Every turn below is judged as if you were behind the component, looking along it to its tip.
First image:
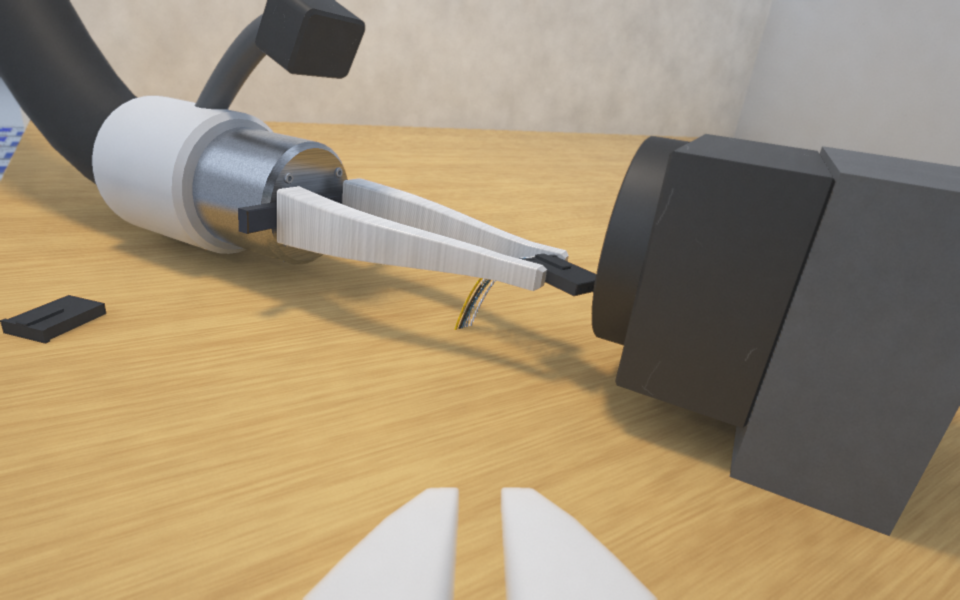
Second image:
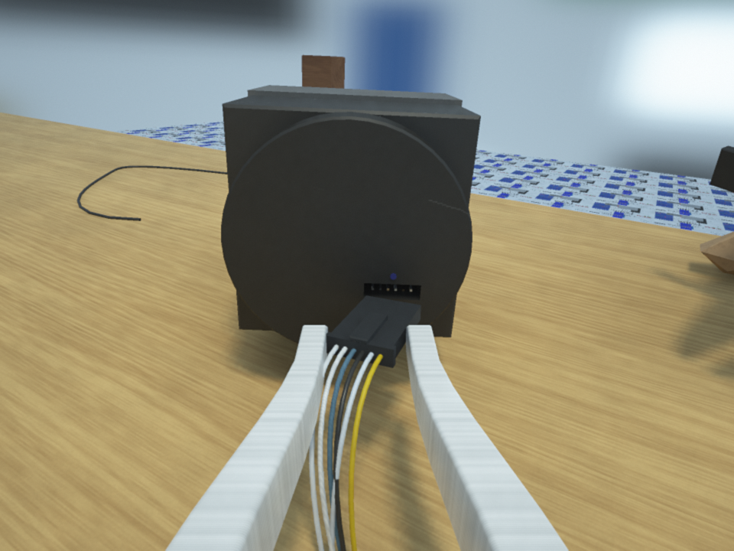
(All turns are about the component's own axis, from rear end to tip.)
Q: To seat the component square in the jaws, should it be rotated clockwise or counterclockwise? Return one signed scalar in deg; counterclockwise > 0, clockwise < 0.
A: 0
